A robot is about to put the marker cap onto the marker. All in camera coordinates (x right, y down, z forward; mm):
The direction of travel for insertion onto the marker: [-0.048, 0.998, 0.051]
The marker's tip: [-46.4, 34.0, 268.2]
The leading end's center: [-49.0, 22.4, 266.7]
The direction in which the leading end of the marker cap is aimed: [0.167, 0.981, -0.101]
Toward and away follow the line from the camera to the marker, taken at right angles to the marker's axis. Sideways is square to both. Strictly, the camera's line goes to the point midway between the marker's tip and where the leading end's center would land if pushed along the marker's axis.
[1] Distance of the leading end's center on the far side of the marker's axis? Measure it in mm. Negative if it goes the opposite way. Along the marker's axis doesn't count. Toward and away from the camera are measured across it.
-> -0.3
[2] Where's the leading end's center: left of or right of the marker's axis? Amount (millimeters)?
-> 3.3 mm left
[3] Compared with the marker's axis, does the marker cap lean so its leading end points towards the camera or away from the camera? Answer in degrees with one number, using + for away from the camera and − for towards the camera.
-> -11
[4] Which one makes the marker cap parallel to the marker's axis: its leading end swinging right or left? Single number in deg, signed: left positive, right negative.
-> 11
